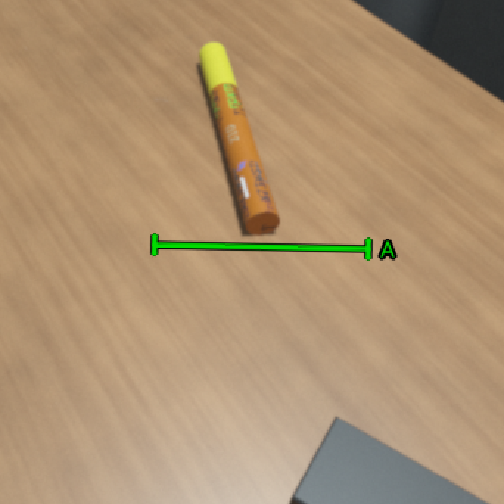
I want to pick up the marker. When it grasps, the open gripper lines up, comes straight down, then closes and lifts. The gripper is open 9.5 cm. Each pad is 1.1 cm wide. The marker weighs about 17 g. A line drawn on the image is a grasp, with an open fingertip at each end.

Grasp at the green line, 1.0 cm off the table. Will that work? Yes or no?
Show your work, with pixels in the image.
Open fingertips: (154, 244) and (368, 249)
Way in: clear.
Between the pads: nothing. They close 1.0 cm to the side of it.
Answer: No
